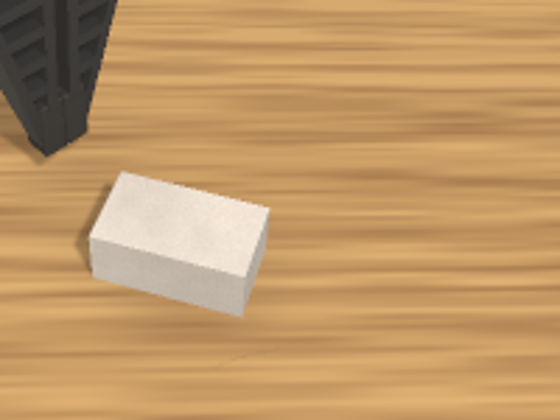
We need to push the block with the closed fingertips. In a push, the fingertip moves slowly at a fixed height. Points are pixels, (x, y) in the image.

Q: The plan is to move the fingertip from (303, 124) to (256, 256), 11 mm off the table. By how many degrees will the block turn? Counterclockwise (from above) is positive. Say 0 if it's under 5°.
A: -38
